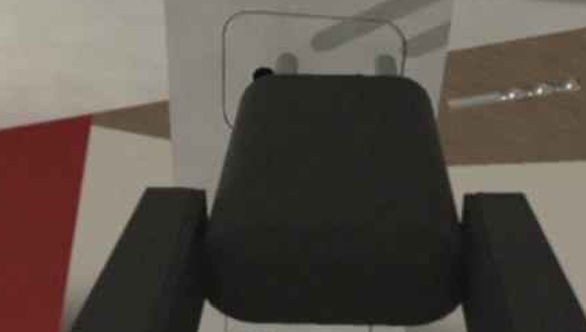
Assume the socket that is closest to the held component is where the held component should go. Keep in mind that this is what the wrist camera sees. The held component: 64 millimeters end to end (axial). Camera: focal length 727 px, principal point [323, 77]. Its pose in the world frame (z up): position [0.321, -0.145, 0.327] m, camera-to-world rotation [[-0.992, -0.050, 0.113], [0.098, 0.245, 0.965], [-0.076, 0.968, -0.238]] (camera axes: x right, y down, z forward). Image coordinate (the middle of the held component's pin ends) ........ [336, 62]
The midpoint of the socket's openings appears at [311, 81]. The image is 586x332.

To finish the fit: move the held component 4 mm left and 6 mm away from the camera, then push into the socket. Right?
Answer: Not yet. Twist the held component 3° clockwise, as seen from its rear end. Then make that move, and guide it straight in.

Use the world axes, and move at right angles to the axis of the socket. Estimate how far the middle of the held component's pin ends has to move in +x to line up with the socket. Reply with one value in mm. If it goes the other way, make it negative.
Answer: 5

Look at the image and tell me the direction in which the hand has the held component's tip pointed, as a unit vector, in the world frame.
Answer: [0.10, 0.76, -0.65]

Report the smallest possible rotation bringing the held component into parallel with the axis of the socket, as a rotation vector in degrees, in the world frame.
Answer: [-2, 1, 1]
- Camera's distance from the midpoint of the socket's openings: 14.6 cm
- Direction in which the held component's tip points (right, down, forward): [0.02, -0.44, 0.90]
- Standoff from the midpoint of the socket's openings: 2 mm
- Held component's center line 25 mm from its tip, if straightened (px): [330, 131]
